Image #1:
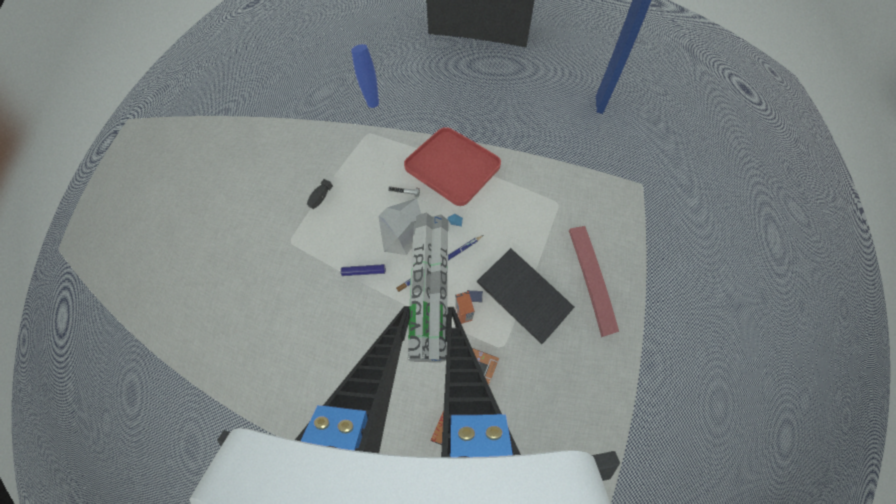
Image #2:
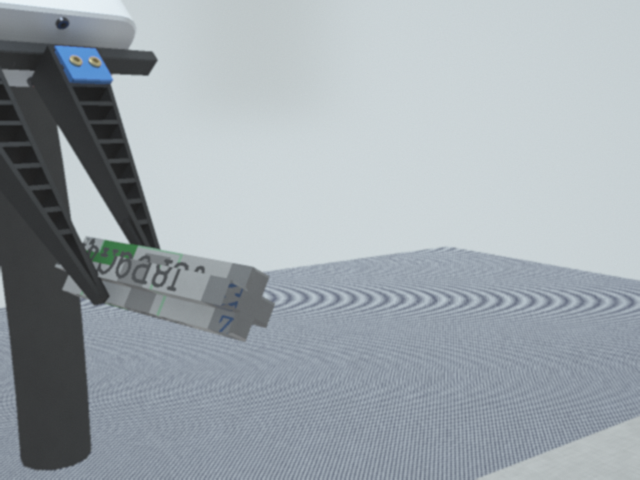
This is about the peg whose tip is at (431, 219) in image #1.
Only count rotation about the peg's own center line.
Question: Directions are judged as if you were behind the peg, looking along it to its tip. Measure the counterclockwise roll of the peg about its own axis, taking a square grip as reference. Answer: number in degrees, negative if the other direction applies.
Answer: 30
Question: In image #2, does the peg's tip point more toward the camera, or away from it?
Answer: toward
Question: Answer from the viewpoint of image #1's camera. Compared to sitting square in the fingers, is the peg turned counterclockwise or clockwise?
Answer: counterclockwise
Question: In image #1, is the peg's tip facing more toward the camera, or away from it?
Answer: away
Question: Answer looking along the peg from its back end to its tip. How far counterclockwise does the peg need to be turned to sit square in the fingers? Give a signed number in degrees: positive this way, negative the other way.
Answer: -30
